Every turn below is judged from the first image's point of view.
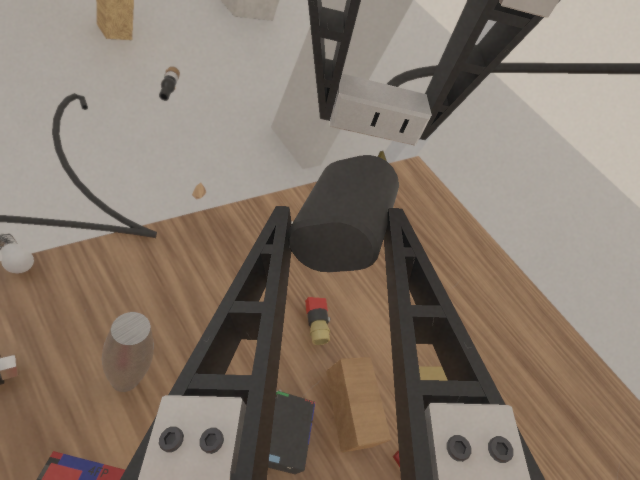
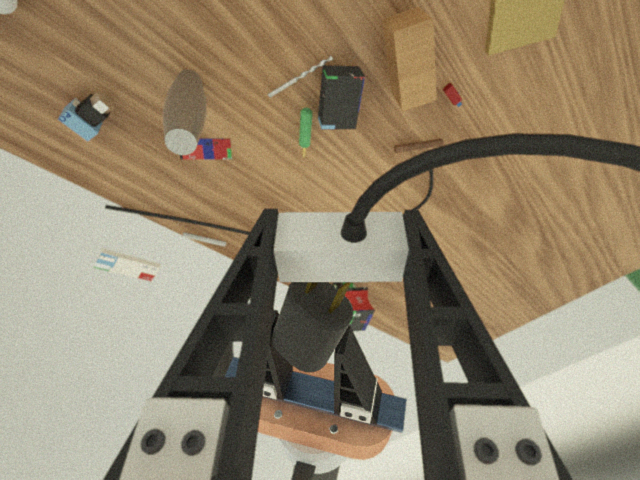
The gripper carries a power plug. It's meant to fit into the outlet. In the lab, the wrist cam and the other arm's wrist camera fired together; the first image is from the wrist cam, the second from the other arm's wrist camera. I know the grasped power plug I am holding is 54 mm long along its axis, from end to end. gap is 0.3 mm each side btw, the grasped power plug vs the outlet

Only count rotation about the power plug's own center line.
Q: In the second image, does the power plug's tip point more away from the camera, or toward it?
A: Toward
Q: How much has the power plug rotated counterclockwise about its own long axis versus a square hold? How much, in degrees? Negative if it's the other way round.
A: 22.9
